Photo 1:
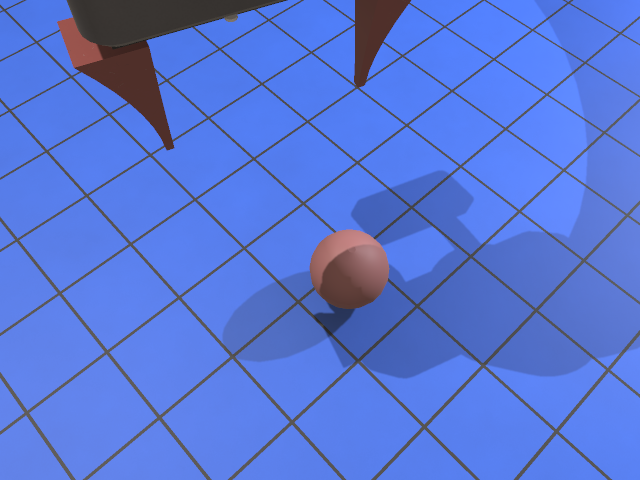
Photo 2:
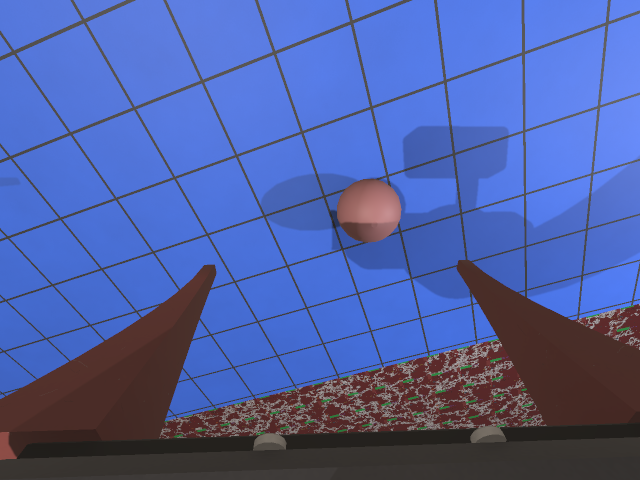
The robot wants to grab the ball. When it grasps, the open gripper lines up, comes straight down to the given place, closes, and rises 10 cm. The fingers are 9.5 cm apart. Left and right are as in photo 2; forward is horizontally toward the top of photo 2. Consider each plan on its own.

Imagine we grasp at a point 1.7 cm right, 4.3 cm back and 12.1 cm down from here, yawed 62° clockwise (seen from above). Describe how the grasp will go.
It slips out as the fingers close.

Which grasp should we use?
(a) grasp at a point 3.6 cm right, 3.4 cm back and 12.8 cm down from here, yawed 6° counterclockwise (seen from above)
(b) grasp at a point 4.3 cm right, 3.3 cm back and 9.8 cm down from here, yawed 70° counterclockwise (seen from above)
(a)

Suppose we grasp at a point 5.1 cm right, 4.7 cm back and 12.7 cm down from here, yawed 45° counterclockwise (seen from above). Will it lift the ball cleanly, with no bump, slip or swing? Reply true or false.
false

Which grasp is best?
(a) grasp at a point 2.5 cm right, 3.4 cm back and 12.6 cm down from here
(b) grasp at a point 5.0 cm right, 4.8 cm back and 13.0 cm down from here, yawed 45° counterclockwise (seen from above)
(a)

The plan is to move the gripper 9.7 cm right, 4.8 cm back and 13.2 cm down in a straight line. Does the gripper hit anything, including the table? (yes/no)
yes

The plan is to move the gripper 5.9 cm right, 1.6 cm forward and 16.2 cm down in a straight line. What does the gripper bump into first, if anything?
The table
